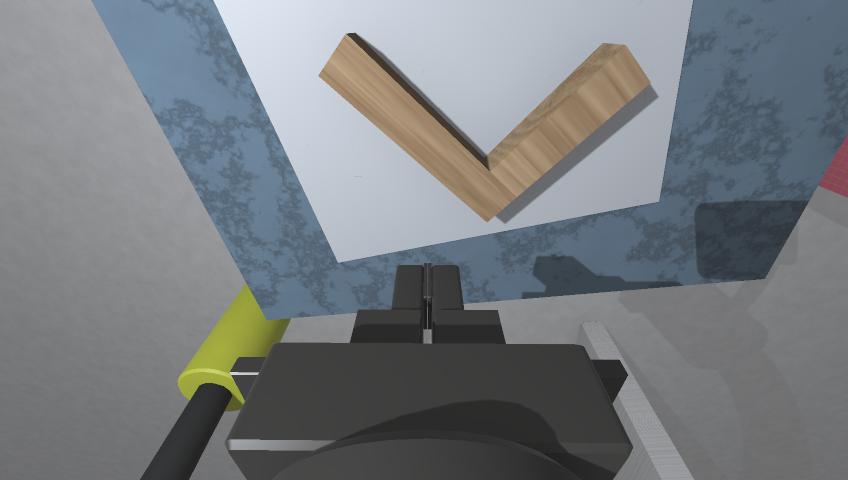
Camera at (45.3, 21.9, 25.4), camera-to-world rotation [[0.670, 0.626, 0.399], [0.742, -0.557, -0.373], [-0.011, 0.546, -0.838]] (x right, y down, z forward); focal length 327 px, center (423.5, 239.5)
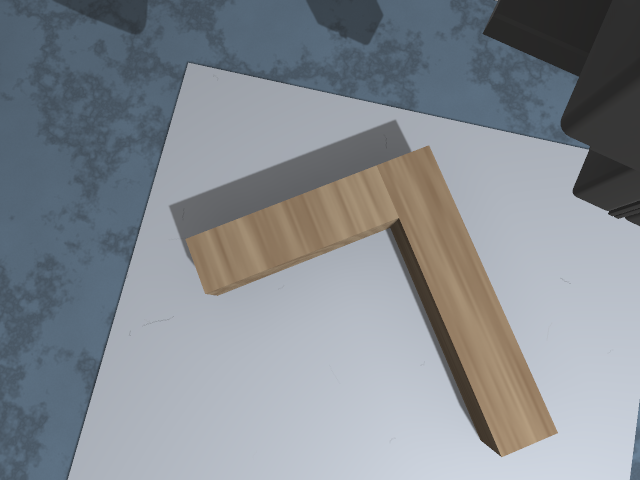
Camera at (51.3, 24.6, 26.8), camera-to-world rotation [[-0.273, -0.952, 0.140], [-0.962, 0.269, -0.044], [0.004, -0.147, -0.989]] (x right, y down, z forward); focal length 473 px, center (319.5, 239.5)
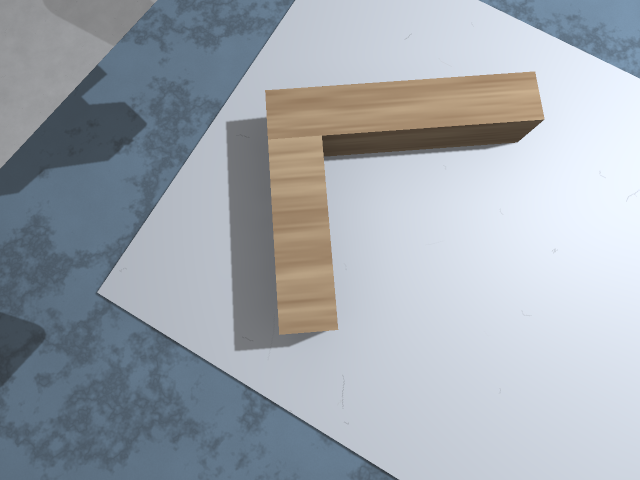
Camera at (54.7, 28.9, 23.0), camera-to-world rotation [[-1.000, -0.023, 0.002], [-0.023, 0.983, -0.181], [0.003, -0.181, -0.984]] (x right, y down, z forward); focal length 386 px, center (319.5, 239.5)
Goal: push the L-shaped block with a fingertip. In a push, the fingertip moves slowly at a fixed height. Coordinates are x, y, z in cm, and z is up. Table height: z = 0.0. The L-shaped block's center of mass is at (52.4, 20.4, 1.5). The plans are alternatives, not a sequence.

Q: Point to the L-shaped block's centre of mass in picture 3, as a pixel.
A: (361, 164)

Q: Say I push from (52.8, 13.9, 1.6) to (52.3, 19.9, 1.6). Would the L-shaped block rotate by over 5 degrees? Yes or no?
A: No

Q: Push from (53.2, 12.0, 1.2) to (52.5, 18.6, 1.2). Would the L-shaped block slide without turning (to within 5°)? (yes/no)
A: yes

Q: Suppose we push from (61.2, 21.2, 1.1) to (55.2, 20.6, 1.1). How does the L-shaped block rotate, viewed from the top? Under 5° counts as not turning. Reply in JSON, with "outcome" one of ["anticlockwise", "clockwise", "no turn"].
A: {"outcome": "no turn"}

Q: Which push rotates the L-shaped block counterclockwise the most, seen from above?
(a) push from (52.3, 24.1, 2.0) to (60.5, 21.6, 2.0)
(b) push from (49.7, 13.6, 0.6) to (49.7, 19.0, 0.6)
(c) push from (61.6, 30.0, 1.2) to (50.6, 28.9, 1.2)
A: (c)
